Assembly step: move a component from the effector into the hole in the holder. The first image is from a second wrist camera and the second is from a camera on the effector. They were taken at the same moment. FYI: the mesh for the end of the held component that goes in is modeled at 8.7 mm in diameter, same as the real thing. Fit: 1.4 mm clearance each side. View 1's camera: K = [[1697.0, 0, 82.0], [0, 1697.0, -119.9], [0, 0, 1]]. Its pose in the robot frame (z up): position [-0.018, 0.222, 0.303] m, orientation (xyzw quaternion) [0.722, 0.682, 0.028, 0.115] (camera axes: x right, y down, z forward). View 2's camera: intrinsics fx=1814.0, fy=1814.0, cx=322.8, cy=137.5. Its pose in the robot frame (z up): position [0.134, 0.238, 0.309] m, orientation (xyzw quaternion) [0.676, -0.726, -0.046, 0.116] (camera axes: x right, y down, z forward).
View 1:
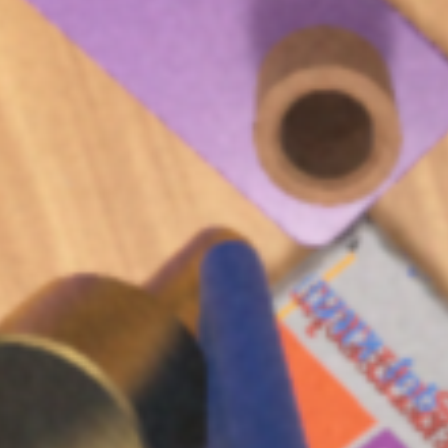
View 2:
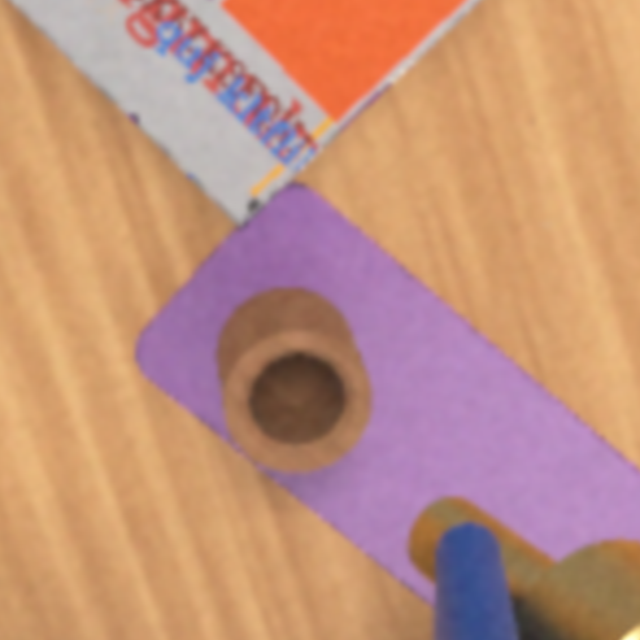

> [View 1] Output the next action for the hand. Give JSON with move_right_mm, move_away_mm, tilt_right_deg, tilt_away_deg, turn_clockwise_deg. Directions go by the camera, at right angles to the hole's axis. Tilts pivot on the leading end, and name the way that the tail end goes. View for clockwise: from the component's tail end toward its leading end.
{"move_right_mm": 10.8, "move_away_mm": 0.1, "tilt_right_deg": 21, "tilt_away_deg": 0, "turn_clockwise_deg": 0}
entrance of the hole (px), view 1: (327, 137)
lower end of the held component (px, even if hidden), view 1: (226, 265)
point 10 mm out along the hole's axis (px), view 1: (329, 168)
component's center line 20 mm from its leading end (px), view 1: (140, 353)
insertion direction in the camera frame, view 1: [0.12, -0.20, 0.97]
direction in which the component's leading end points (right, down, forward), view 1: [0.46, -0.20, 0.87]
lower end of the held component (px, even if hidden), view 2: (442, 534)
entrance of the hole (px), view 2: (298, 402)
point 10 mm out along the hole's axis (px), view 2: (306, 435)
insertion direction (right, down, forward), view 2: [-0.11, -0.22, 0.97]
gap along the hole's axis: 0.0370 m
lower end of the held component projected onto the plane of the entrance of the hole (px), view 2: (389, 398)
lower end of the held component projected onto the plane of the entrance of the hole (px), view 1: (236, 135)
